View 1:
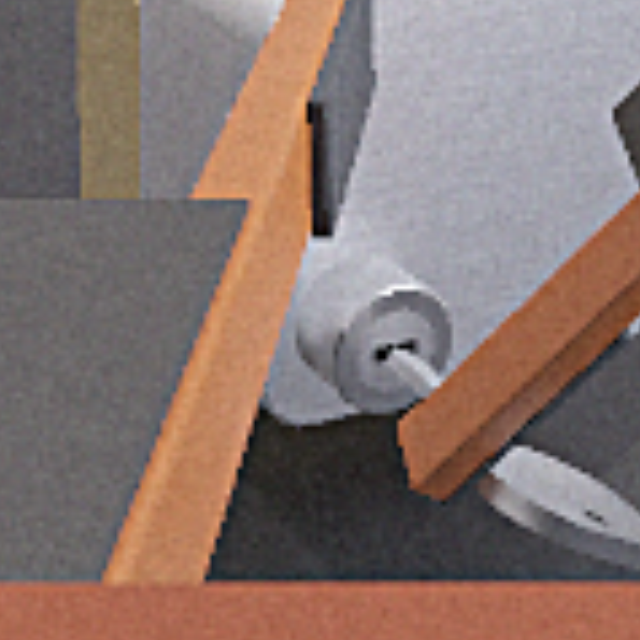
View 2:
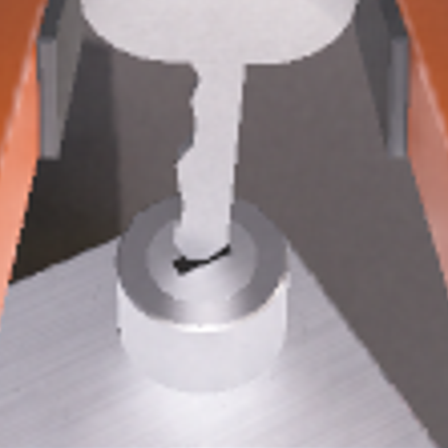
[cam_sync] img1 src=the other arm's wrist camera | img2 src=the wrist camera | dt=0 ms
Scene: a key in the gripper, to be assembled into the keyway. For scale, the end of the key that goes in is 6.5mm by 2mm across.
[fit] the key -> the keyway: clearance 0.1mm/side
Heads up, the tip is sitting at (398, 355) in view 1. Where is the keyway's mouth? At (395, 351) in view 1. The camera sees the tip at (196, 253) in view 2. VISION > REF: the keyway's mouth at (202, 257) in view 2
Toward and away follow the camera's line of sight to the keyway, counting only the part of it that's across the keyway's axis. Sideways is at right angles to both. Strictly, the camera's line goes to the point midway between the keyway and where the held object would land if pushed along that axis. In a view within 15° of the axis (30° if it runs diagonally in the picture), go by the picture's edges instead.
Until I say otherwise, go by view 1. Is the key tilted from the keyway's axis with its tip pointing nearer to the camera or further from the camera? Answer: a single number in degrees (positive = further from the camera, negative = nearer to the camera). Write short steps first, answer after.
If it were straight, the key would be seen about 38° from end-on
It's seen about 35° from end-on
Its tail end leans 38 - 35 = 3° nearer to the camera, so its tip points further from the camera
Final answer: 3
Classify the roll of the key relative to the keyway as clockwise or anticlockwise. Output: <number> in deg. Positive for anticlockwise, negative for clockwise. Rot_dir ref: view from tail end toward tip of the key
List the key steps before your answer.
Across its tip, its midline runs from (394, 361) to (401, 349)
Matched to the keyway, that would run from (398, 361) to (398, 348)
So it's rolled about 29° clockwise
Final answer: -29
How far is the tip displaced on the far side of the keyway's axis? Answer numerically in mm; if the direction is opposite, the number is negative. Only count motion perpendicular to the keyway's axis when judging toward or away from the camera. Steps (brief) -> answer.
View 1: tip at (398, 355), keyway at (395, 351)
View 2: tip at (196, 253), keyway at (202, 257)
Let g be the gap along the axis, d the offset away from view 1's camera, and s the offset downward in view 1
s ≈ 0.2 mm
In view 1 it looks 0.7 mm out along the axis: 0.61 g + 0.79 d = 0.7
In view 2 it looks -0.6 mm across the axis (right is positive): -0.96 d + 0.29 s = -0.6
Solving: g = 0.3 mm, d = 0.7 mm
Final answer: 0.7
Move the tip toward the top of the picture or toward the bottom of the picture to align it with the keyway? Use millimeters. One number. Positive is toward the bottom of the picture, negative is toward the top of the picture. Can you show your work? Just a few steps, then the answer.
Tip at (398, 355), keyway at (395, 351)
Gap along the axis ≈ 0.2 mm
Pushed straight in, it lands at (397, 354)
Its miss has a component of 1.7 px toward the bottom of the picture
Scale that way ≈ 7.06 px/mm
Offset = 1.7 / 7.06 = 0.2 mm
Final answer: -0.2
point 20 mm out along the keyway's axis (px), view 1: (464, 408)
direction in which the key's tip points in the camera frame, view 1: [-0.49, -0.22, 0.84]
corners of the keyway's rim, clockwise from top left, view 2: (170, 261), (223, 238), (233, 252), (180, 276)
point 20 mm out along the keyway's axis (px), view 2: (200, 144)
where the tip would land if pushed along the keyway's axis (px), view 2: (196, 254)
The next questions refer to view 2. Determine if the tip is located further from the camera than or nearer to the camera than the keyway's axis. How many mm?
0.4 mm further
